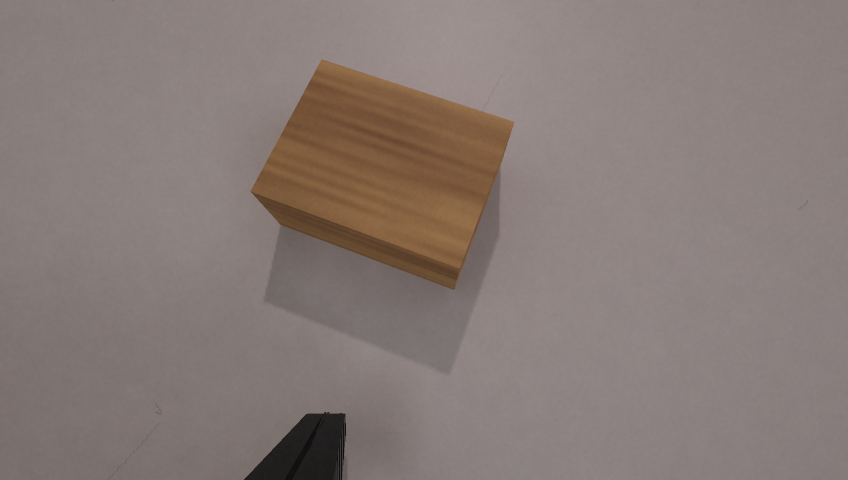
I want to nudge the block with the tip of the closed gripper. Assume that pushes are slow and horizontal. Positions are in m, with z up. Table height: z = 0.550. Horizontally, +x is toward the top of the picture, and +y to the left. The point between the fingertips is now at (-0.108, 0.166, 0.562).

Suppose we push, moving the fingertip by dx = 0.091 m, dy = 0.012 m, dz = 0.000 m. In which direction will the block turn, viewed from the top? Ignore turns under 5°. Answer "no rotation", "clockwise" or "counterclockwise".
clockwise
